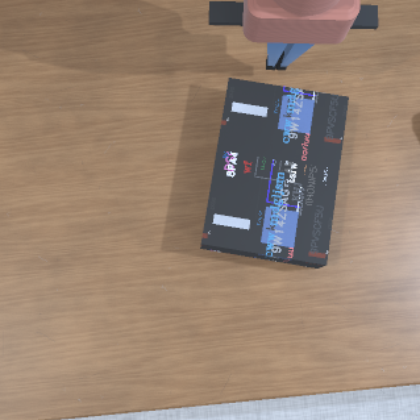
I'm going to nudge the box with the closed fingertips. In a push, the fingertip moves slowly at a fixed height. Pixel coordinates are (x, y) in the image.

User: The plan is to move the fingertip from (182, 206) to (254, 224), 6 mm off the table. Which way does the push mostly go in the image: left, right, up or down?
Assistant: right

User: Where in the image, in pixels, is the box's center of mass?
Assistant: (273, 173)

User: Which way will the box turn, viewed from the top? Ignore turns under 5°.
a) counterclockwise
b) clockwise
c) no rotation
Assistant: a
